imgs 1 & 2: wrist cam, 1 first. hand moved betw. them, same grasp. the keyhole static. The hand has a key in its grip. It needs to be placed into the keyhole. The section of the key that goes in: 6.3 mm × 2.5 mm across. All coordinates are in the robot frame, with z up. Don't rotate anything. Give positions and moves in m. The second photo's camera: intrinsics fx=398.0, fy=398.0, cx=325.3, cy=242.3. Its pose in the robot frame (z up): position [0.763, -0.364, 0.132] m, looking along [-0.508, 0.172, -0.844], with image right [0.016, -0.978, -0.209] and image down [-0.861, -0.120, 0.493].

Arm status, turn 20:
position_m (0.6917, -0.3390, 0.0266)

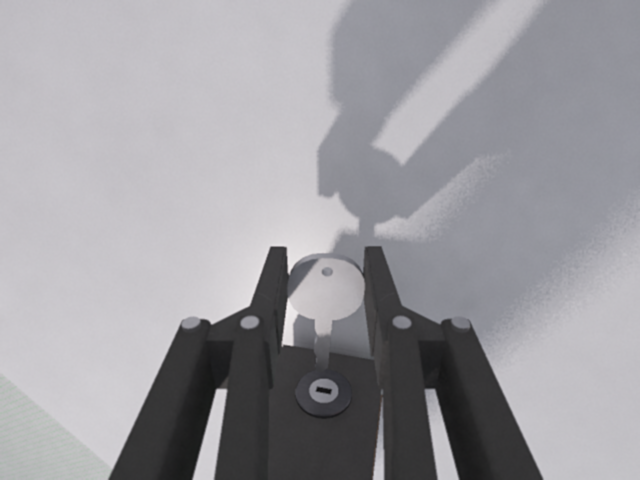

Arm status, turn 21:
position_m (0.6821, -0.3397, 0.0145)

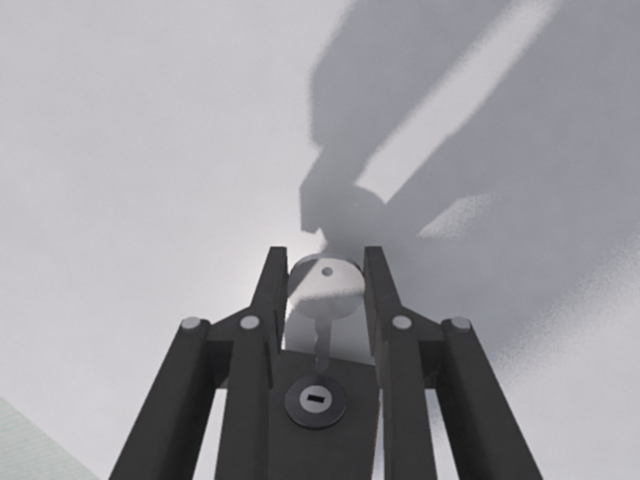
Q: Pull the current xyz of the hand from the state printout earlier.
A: (0.6821, -0.3397, 0.0145)
